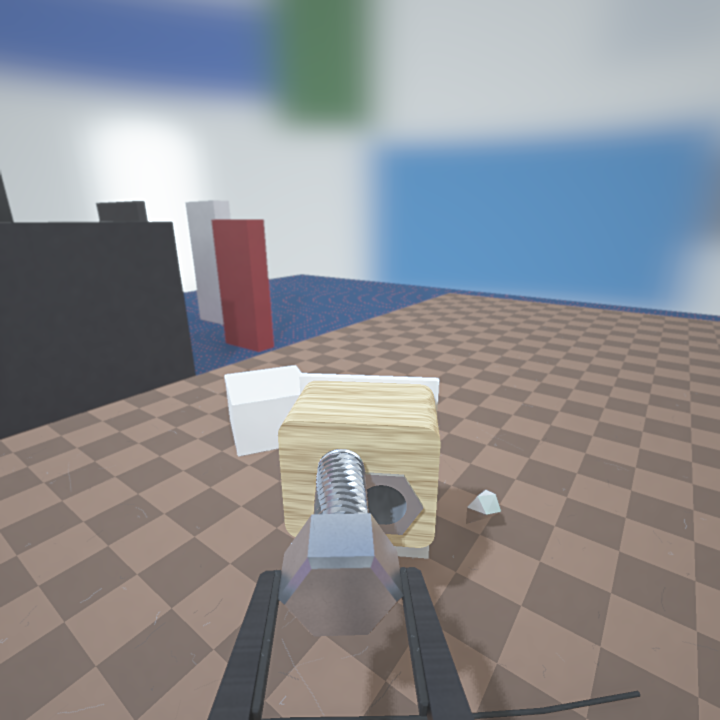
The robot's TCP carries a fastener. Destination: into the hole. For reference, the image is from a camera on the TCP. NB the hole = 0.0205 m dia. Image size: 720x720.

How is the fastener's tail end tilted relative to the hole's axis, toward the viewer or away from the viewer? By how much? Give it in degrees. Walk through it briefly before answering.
Tip at (341, 467)
50 mm back along its center line: (341, 570)
If it were straight, that would be at (315, 561)
The difference has a component of 5.3 px away from the viewer
At about 2.54 px/mm, that's 5.3 / 2.54 = 2.1 mm
Its tail end leans asin(2.1 / 50) = 2° that way, so its tip points toward the viewer
So: away, 2°
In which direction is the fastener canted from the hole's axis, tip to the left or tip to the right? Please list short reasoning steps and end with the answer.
Tip at (341, 467)
50 mm back along its center line: (341, 570)
If it were straight, that would be at (315, 561)
The difference has a component of 26.6 px to the right
At about 3.3 px/mm, that's 26.6 / 3.3 = 8.1 mm
Its tail end leans asin(8.1 / 50) = 9° that way, so its tip points to the left
So: left
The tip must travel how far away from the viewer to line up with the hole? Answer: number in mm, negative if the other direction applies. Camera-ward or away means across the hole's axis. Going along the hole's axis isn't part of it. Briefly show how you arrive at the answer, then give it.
Tip at (341, 467), hole at (382, 505)
Gap along the axis ≈ 1.7 mm
Pushed straight in, it lands at (341, 465)
Its miss has a component of 31.7 px toward the viewer
Scale that way ≈ 1.97 px/mm
Offset = 31.7 / 1.97 = 16.1 mm
So: 16.1
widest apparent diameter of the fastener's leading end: 43 px
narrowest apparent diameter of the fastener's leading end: 35 px
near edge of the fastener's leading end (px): (343, 449)
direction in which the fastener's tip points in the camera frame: [-0.04, -0.39, 0.92]
